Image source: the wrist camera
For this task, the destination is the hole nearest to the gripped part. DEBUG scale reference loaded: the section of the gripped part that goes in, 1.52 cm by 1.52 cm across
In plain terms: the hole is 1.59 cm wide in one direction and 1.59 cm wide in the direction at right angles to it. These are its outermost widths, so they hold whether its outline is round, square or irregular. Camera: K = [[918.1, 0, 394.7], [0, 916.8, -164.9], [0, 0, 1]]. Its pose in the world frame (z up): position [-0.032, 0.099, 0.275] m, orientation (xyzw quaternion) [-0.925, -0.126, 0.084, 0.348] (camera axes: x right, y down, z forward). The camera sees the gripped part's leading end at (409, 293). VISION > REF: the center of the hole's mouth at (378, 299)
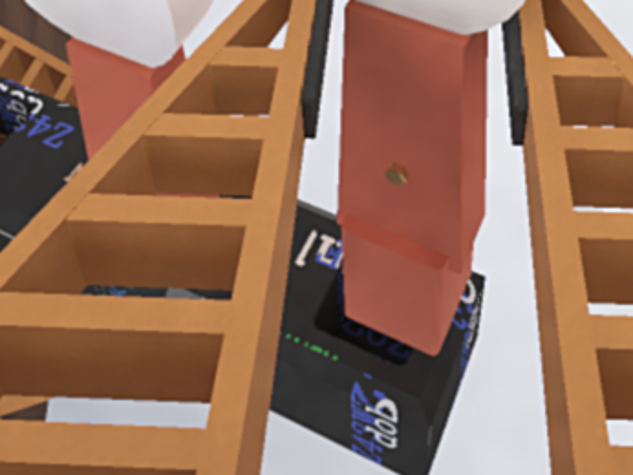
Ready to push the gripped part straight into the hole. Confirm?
Not yet. Shift the gripped part 5 mm left and 3 mm to the far side. Then slide it straight in.
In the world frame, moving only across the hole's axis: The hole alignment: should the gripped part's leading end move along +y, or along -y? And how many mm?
+y, 2 mm
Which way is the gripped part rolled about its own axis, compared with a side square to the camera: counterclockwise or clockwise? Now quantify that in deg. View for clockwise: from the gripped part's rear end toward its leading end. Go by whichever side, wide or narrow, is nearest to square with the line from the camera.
Clockwise, 22 deg
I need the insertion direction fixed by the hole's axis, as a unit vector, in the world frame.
[-0.01, -0.24, -0.97]
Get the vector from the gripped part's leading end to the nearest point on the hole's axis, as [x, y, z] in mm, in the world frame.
[-5.6, 1.8, -0.4]
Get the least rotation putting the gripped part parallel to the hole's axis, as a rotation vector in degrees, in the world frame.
[1, 1, 0]
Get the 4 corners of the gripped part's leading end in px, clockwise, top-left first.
(386, 236), (470, 271), (435, 356), (346, 316)
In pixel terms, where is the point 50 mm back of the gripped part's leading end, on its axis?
(415, 65)
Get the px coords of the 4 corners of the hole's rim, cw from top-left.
(354, 238), (441, 275), (404, 367), (311, 324)
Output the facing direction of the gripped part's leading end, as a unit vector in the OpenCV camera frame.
[-0.01, 0.84, 0.55]
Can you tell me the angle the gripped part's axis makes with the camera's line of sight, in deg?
30 deg
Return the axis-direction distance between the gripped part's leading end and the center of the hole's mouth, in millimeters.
8 mm
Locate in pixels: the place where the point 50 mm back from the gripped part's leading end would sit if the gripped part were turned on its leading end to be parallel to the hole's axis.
(420, 74)
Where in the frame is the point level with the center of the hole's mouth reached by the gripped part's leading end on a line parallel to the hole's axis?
(408, 321)
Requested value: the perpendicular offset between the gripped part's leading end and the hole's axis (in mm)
6 mm
